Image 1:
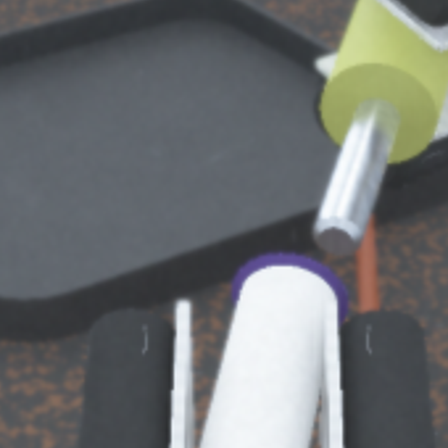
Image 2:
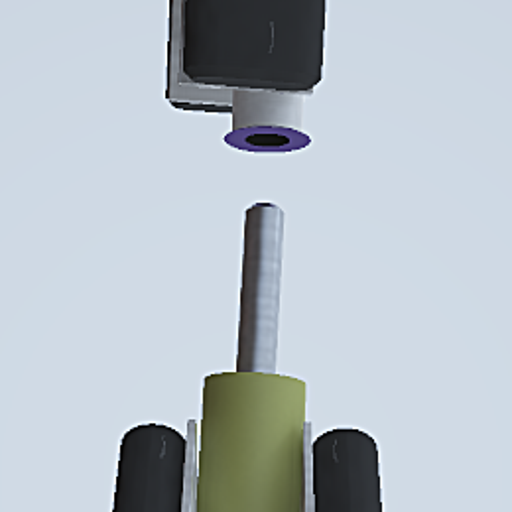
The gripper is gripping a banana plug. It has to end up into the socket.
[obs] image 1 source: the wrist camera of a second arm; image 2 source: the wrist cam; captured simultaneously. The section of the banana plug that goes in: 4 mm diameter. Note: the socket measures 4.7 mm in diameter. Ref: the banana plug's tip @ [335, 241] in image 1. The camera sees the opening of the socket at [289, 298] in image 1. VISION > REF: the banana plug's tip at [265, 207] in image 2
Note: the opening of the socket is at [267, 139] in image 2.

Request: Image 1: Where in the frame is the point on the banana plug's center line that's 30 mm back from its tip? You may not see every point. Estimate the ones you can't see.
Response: [403, 40]
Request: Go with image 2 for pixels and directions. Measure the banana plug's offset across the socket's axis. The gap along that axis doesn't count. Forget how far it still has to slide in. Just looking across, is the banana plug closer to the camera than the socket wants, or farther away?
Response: closer
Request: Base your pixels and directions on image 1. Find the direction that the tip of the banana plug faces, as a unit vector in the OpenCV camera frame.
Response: [-0.24, 0.65, -0.72]
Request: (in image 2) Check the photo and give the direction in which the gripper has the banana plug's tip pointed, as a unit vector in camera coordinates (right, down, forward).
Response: [0.06, -0.99, 0.11]
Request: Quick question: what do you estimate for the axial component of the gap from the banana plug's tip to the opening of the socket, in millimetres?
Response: 7.6 mm
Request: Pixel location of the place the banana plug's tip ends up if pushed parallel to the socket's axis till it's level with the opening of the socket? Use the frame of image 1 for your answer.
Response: [321, 307]
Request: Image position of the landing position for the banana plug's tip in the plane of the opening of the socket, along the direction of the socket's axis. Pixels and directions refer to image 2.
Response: [266, 132]
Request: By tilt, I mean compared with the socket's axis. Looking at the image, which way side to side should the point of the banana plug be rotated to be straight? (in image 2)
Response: Left
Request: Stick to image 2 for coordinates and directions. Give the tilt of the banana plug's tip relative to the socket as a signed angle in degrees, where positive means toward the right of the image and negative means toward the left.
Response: +2°
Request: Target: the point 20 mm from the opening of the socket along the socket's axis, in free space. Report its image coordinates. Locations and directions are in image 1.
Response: [327, 137]
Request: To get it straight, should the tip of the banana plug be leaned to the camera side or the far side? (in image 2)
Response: Lean it 4° to the camera side.
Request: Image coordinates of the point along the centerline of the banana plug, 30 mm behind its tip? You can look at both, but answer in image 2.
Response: [248, 501]
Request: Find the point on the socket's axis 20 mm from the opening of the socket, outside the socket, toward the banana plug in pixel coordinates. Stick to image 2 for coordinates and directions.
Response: [262, 332]
